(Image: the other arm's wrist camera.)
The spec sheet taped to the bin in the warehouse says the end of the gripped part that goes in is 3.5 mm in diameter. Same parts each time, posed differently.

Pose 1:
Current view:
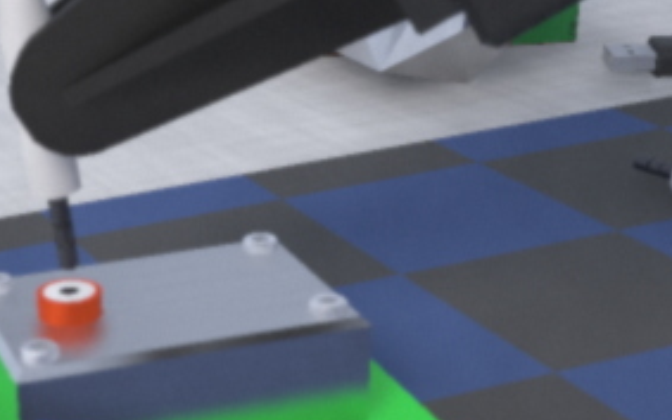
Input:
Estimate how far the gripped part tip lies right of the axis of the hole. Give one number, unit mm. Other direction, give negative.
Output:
0.4

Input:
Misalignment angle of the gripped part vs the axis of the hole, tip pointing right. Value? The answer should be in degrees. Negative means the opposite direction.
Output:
7

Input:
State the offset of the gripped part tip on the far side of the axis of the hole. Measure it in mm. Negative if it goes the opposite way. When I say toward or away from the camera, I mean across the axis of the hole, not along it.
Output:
-1.5

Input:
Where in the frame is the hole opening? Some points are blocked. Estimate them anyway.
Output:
(69, 291)

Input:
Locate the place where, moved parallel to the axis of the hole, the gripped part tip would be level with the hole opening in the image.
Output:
(71, 294)

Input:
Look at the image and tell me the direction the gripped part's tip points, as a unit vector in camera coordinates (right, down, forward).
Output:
[0.19, 0.87, 0.46]

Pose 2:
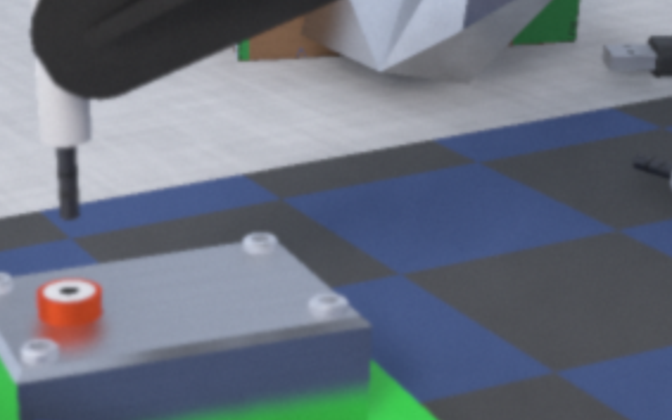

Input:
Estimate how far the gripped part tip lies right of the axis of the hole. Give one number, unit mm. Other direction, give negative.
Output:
0.7

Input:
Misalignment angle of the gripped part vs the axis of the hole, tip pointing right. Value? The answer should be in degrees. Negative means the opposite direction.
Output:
0

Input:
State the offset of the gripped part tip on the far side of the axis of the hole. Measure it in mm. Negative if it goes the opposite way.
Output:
3.0

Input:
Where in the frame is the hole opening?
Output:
(69, 291)

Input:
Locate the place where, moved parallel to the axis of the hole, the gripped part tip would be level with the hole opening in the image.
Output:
(73, 284)

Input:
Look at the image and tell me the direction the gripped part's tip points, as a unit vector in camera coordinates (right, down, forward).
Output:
[0.08, 0.87, 0.48]

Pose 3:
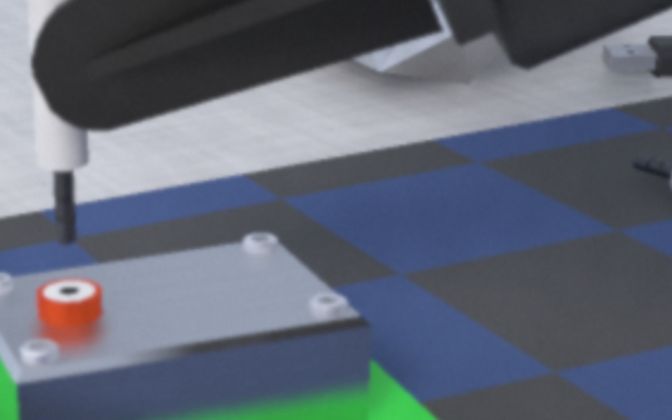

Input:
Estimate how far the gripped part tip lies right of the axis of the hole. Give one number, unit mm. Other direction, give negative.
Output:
0.0

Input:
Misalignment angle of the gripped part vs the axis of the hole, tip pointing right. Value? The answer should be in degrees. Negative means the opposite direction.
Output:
0

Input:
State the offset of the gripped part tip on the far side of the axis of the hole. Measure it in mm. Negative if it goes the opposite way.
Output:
0.0

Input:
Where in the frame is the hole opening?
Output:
(69, 291)

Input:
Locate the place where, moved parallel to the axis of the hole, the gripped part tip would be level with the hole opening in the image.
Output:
(69, 291)

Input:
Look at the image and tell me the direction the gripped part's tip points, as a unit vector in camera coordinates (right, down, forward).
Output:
[0.07, 0.88, 0.47]

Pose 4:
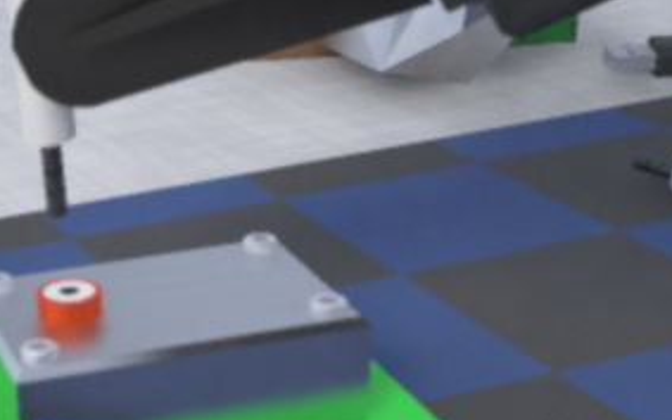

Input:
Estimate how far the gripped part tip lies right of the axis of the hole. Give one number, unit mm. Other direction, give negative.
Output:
-1.2

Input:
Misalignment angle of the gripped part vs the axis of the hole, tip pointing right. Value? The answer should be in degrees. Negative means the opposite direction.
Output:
3

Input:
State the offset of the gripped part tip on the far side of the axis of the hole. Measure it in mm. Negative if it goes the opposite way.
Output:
-1.2

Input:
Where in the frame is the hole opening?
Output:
(69, 291)

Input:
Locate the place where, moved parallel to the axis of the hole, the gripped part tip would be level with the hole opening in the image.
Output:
(62, 294)

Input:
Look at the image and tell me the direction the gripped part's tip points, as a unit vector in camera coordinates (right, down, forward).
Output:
[0.12, 0.83, 0.54]

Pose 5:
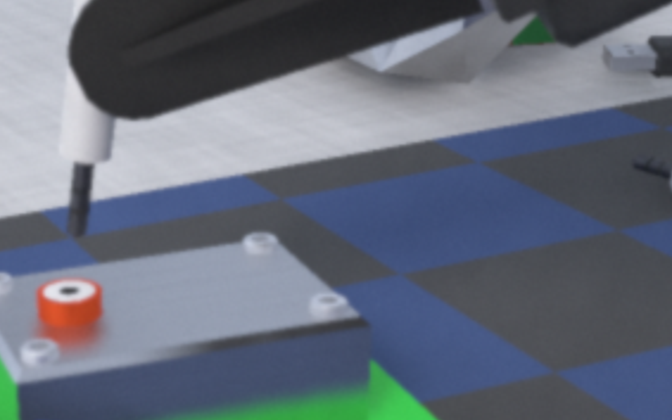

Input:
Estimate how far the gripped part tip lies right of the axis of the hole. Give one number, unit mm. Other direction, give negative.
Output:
1.6

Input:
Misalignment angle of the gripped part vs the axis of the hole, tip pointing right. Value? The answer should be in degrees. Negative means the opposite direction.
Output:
-8

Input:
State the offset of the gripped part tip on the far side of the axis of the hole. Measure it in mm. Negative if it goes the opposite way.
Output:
-0.1

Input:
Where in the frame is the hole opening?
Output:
(69, 291)

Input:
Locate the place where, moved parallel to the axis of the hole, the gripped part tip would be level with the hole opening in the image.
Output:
(78, 290)

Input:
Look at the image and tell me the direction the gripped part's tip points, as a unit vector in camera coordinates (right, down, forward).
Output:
[-0.08, 0.87, 0.48]
